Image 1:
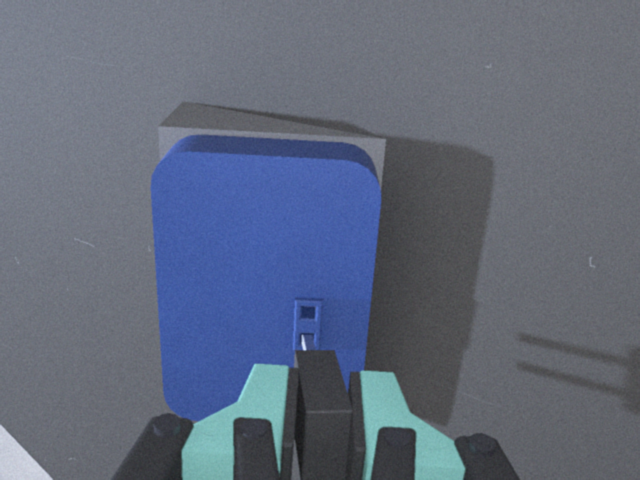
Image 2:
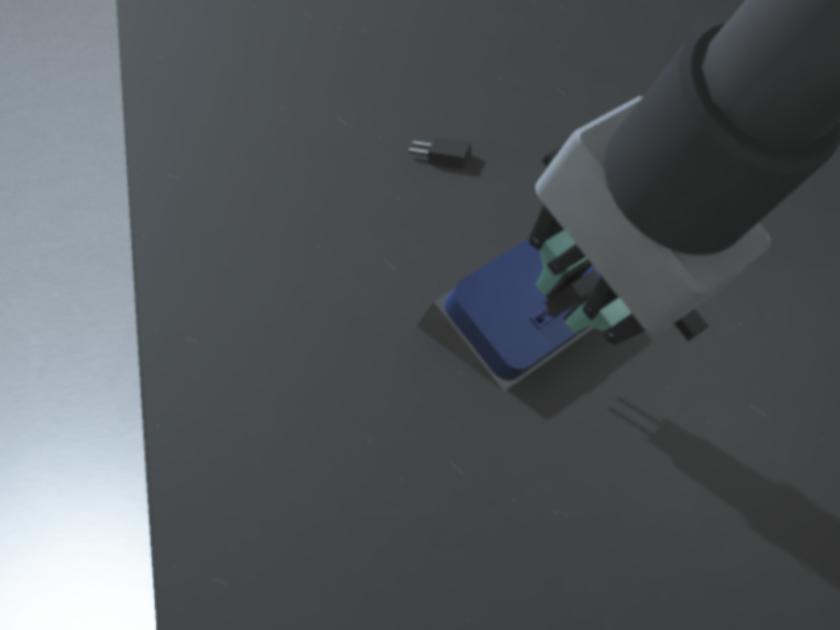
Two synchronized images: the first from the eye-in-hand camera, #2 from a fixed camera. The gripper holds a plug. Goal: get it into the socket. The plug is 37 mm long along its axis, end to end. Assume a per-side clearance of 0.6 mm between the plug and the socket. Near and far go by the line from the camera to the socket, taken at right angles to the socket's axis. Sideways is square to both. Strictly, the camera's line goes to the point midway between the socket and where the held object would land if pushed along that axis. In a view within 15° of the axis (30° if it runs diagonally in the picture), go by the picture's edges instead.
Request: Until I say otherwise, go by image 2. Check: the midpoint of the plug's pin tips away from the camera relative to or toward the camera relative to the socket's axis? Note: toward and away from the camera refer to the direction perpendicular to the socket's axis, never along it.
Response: Toward
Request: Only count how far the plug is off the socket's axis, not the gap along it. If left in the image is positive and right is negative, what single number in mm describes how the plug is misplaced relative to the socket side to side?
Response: +0.7 mm
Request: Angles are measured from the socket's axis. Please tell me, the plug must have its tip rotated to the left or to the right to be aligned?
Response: To the right.
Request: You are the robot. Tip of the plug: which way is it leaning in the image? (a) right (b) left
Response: b
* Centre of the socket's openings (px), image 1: [307, 326]
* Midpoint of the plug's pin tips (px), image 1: [306, 353]
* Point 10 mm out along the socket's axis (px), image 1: [306, 349]
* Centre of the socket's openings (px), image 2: [545, 315]
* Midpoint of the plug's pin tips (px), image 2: [545, 313]
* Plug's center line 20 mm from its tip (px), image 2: [568, 298]
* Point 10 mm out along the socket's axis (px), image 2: [553, 307]
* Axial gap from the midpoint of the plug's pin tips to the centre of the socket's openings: 6.7 mm
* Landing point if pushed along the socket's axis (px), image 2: [540, 319]
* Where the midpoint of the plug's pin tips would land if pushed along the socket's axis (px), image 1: [307, 338]
